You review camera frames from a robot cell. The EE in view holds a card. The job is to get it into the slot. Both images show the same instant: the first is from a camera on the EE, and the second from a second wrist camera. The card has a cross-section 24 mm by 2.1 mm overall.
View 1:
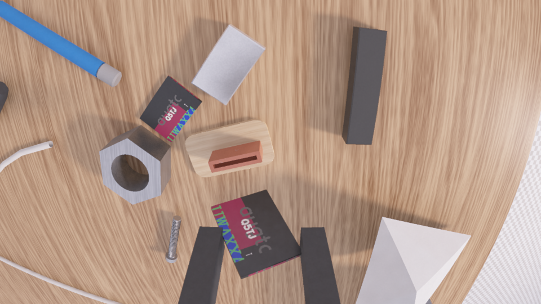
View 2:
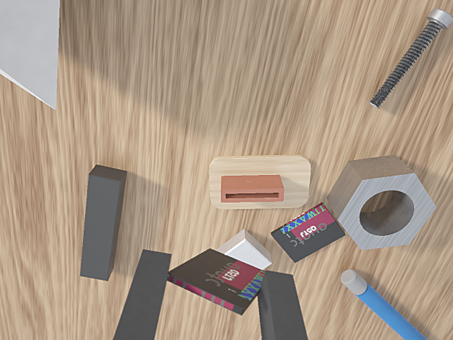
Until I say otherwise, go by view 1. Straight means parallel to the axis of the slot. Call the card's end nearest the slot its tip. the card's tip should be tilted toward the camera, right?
no

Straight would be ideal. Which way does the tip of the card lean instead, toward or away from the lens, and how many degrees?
Toward the lens, 14°

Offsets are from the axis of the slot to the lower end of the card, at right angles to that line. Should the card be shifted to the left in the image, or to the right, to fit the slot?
It should be shifted to the left.

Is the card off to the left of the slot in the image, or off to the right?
It's off to the right.

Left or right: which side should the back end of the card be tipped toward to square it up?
Left

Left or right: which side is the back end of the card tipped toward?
Right

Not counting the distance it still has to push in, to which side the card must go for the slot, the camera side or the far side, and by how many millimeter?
To the far side, 6.3 mm.

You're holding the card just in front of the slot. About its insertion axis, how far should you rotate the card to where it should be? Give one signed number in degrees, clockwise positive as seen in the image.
-14°

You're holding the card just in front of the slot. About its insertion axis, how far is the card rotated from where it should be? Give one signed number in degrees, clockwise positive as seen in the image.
+14°
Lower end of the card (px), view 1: (239, 199)
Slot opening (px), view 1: (234, 162)
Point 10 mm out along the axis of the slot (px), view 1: (232, 171)
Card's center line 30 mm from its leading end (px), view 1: (270, 261)
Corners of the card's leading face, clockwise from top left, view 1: (210, 206), (266, 188), (265, 192), (211, 209)
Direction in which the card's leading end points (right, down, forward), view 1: [-0.42, -0.65, 0.63]
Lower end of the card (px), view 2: (239, 263)
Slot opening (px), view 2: (252, 195)
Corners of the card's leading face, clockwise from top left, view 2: (210, 248), (271, 273), (269, 279), (208, 253)
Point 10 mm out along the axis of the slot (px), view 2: (253, 207)
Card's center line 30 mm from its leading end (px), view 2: (205, 291)
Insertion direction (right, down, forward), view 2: [0.00, -0.44, 0.90]
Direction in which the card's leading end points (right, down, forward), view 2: [0.35, -0.01, 0.94]
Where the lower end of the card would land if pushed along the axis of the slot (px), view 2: (236, 202)
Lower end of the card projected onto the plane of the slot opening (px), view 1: (246, 153)
